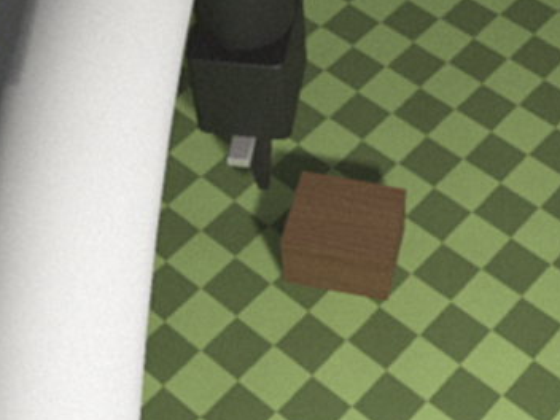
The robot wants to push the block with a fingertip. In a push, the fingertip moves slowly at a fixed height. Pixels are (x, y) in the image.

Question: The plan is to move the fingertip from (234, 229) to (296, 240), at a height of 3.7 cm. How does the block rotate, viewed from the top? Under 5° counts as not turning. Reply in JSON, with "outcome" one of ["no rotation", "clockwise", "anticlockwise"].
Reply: {"outcome": "anticlockwise"}
